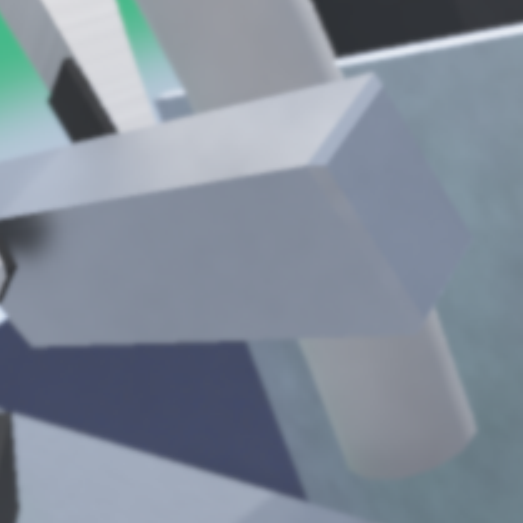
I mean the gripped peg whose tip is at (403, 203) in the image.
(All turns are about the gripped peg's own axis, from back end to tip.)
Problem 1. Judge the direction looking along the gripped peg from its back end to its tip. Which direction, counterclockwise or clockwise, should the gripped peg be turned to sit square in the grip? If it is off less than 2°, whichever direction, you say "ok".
Counterclockwise
